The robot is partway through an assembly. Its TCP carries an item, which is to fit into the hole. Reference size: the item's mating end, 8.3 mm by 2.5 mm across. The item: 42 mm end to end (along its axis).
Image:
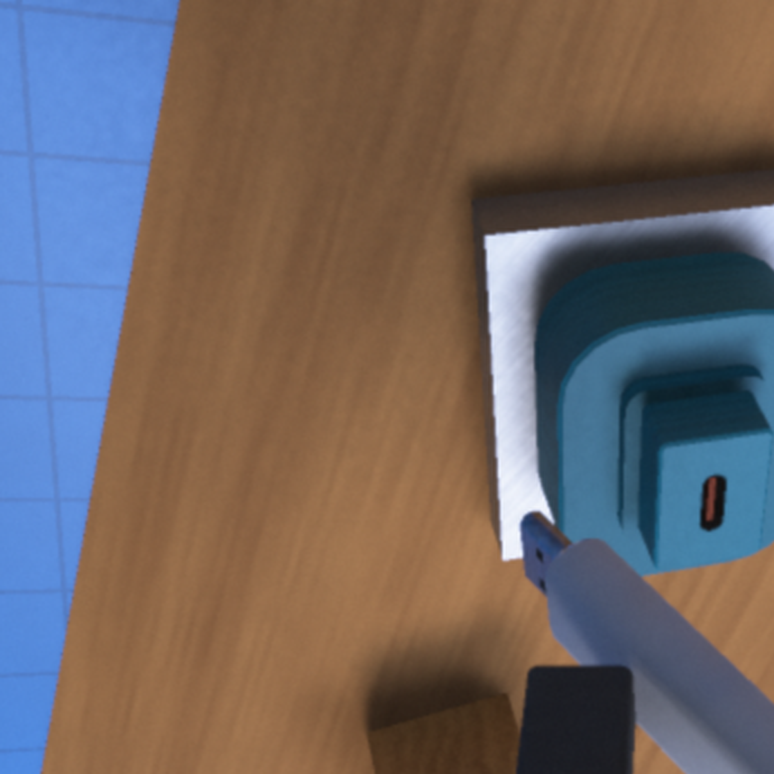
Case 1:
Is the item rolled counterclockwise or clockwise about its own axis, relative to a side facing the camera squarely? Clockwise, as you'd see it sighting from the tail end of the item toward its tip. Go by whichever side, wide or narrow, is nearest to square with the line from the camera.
Clockwise
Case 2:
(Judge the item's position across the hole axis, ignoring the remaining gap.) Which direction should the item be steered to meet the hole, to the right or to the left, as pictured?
It should be steered to the right.
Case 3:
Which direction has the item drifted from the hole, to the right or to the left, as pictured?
It has drifted to the left.
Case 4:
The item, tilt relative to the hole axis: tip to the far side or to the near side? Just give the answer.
Near side
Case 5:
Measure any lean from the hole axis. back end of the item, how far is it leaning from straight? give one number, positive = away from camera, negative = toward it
+7°
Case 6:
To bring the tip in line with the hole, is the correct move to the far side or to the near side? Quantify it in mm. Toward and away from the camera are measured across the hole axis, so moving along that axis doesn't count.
Far side, 36.1 mm
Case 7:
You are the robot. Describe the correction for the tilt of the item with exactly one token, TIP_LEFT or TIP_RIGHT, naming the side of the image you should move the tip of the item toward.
TIP_RIGHT
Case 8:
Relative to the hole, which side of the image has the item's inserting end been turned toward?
Left
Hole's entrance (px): (713, 503)
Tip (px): (532, 543)
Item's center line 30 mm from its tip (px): (739, 750)
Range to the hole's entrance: 19.0 cm
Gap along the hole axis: 33.2 mm
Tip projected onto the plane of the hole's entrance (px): (460, 334)
